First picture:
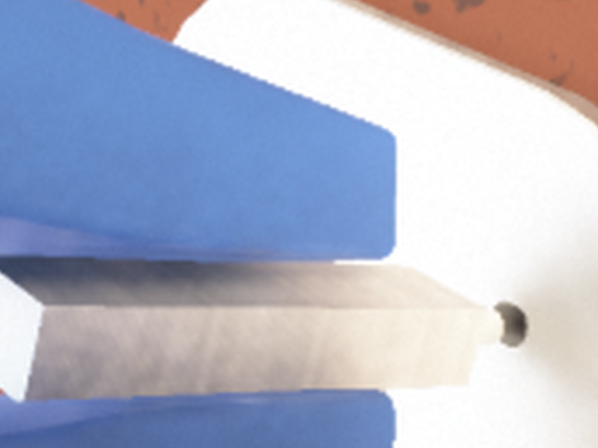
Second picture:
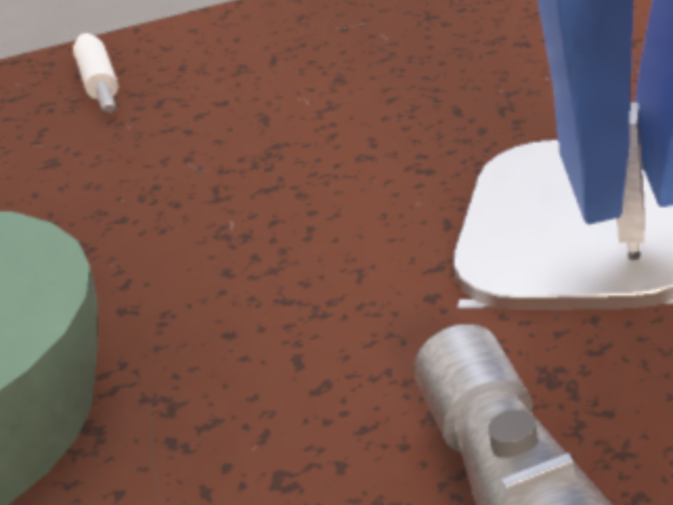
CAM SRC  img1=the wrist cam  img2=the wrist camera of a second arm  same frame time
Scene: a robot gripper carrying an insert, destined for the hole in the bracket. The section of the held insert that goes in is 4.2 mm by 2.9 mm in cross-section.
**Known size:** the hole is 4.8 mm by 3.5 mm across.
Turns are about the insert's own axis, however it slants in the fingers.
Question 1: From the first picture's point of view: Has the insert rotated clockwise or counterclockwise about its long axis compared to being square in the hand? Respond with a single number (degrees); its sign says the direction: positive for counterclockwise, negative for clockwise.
-21
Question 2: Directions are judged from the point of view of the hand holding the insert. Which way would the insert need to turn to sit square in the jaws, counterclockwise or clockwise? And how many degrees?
counterclockwise, 21°
